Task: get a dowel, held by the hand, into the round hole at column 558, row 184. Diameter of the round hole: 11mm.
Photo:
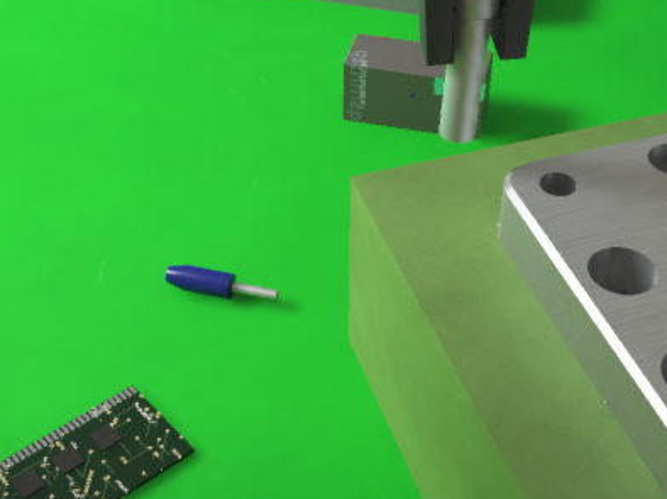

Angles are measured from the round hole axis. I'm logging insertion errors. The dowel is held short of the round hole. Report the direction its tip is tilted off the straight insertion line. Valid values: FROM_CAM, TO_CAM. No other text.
TO_CAM
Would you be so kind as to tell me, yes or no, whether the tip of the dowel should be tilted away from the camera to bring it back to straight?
Yes
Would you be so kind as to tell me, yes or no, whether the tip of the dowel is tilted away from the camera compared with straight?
No
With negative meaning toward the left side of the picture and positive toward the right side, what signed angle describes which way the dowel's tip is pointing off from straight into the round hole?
-2°
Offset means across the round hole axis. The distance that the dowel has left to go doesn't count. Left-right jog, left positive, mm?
-31 mm
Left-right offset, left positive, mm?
31 mm
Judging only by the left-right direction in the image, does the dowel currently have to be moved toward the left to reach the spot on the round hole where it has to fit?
No
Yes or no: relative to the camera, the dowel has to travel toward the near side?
Yes
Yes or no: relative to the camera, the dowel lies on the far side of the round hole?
Yes
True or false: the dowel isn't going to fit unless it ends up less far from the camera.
True
